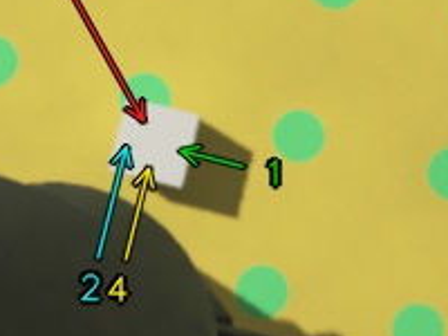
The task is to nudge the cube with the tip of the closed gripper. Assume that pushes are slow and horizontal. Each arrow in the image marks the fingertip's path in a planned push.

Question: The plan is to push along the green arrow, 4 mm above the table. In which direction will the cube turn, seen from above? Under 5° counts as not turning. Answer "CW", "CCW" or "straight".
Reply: straight
